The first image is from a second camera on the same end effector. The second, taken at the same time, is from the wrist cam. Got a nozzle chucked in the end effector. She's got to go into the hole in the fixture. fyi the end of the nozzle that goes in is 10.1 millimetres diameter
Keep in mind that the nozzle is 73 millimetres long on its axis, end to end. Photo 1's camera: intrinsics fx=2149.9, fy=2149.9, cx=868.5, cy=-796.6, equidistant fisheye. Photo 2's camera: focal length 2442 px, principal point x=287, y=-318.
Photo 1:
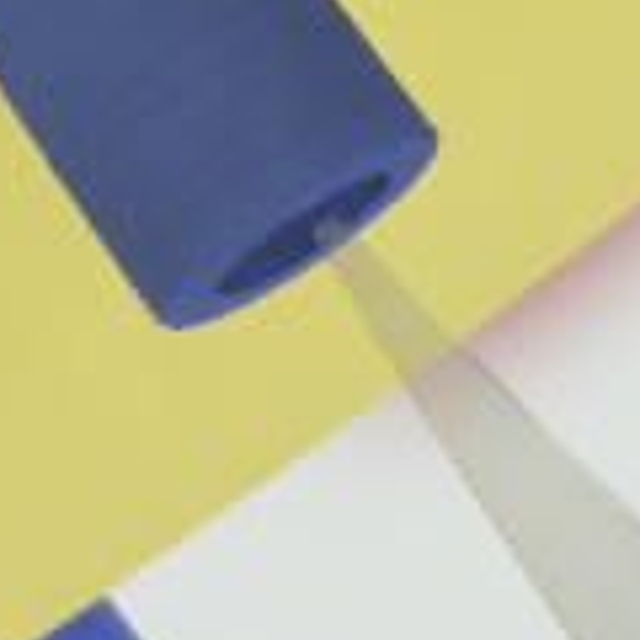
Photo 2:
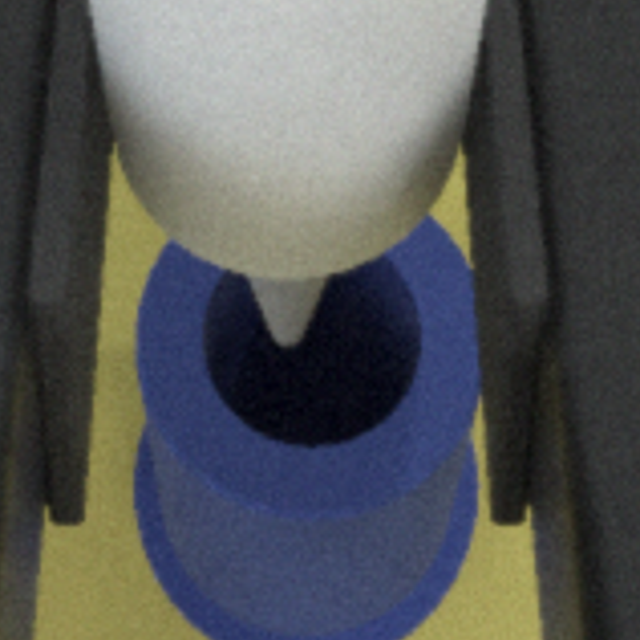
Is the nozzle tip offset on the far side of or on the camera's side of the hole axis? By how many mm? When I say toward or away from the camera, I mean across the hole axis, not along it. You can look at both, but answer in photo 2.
far side, 0.3 mm
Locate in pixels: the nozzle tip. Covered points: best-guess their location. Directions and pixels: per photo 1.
x=323, y=224
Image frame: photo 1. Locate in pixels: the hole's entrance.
x=304, y=236
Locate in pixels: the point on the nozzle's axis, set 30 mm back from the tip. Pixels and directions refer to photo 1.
x=623, y=594
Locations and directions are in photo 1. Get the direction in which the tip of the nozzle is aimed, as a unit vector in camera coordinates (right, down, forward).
[-0.65, -0.66, 0.38]
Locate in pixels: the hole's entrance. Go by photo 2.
x=311, y=335
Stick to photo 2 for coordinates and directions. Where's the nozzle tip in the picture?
x=287, y=329
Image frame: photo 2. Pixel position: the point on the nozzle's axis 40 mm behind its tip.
x=287, y=88
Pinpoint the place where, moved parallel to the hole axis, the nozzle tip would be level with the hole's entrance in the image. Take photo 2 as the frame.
x=287, y=329
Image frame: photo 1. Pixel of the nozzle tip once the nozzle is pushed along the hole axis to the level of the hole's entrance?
x=322, y=222
